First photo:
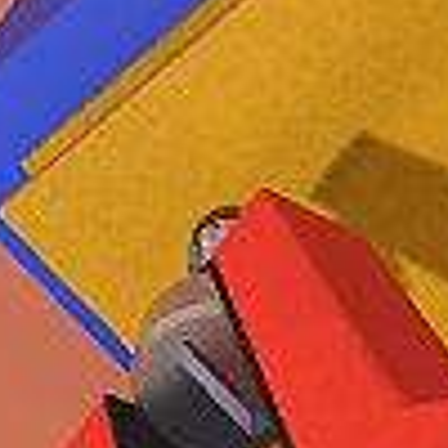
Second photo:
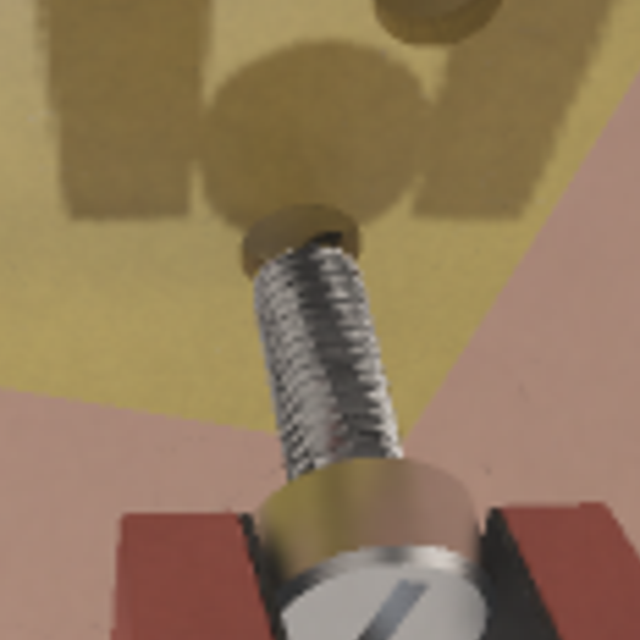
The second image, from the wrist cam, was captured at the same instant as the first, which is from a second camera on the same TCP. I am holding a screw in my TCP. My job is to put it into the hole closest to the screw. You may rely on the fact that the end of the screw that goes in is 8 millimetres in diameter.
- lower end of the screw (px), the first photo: [230, 253]
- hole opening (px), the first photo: [234, 245]
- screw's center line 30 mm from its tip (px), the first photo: [220, 386]
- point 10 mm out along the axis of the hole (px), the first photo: [232, 283]
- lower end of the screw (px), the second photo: [306, 281]
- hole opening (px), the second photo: [300, 249]
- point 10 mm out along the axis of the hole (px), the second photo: [323, 351]
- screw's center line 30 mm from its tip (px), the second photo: [377, 627]
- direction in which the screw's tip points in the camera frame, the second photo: [-0.03, -0.75, 0.66]
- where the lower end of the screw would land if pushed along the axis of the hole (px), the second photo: [299, 254]
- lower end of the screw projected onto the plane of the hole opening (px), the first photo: [231, 243]
